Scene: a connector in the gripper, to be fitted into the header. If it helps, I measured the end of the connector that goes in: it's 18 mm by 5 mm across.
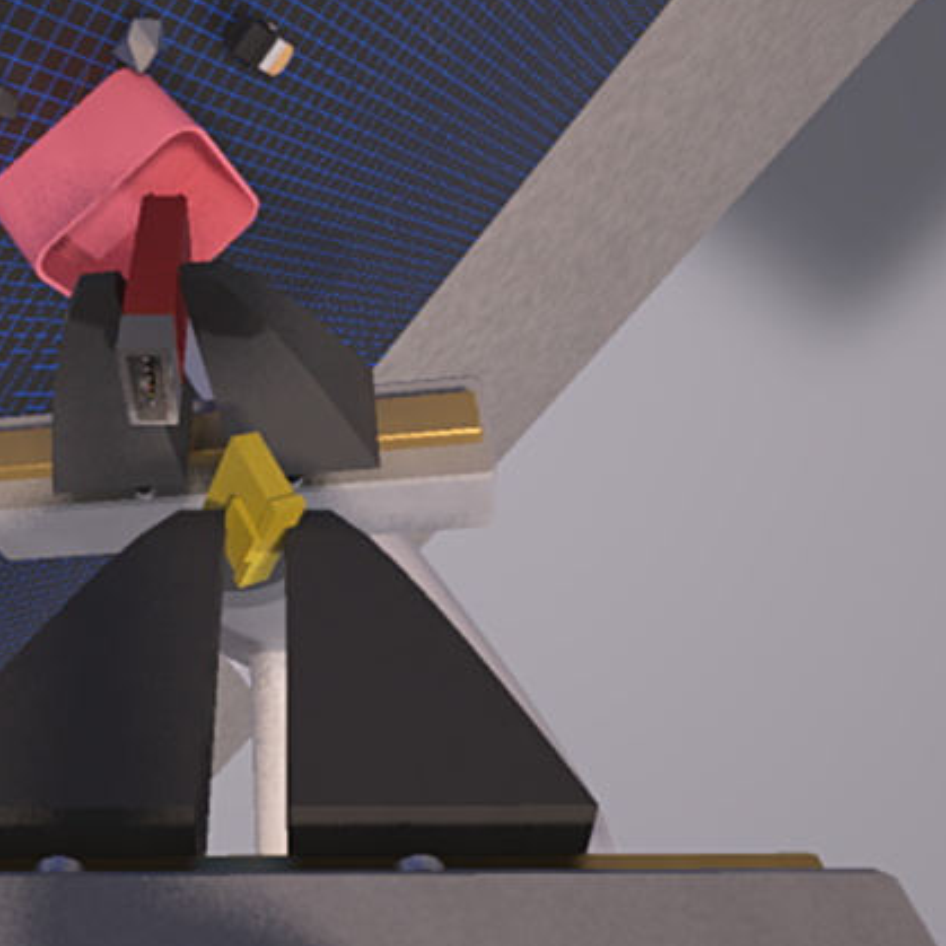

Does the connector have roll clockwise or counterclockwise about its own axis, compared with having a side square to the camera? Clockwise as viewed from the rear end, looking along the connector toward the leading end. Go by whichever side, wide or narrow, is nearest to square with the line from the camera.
clockwise
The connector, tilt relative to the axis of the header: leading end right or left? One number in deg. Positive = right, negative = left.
-27
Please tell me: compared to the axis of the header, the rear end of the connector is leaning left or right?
right
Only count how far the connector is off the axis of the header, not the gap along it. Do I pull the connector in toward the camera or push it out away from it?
Pull it in toward the camera, 5.3 mm.
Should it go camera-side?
Yes.
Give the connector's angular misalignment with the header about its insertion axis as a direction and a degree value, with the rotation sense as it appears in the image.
clockwise 20 deg
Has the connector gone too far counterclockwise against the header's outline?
No
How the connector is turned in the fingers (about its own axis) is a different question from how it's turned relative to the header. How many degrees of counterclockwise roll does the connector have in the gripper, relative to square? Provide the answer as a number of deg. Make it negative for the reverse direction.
-20
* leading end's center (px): (228, 469)
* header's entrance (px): (148, 389)
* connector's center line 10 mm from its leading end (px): (255, 517)
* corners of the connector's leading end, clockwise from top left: (230, 435), (257, 430), (226, 500), (201, 506)
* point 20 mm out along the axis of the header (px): (134, 494)
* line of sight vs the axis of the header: 54°
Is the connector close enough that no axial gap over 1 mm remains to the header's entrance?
no
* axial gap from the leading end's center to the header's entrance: 11.3 mm
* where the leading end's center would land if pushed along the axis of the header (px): (231, 413)
